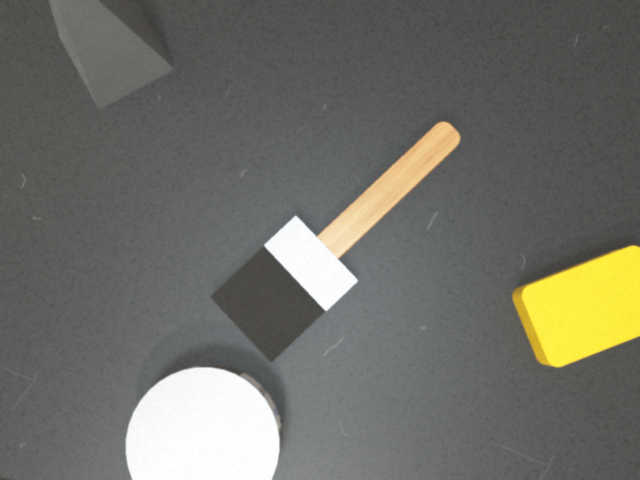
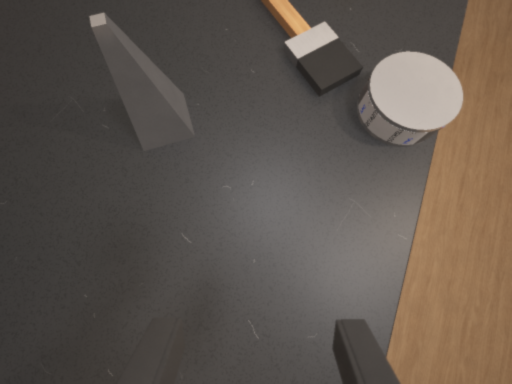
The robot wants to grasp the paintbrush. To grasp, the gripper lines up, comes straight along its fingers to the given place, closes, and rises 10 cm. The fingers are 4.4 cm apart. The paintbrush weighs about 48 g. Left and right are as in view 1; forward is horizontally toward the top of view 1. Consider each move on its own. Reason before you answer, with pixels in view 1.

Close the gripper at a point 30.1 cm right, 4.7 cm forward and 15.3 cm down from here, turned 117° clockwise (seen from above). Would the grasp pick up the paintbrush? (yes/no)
Open fingertips: [335, 174] and [405, 192]
Their height above the table: 0.8 cm
Way in: a finger hits the paintbrush at [421, 179].
Answer: no

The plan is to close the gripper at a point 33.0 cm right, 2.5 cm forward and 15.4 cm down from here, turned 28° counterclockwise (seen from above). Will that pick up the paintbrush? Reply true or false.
Open fingertips: [393, 191] and [440, 246]
Their height above the table: 0.6 cm
Way in: a finger hits the paintbrush at [372, 191].
Answer: false
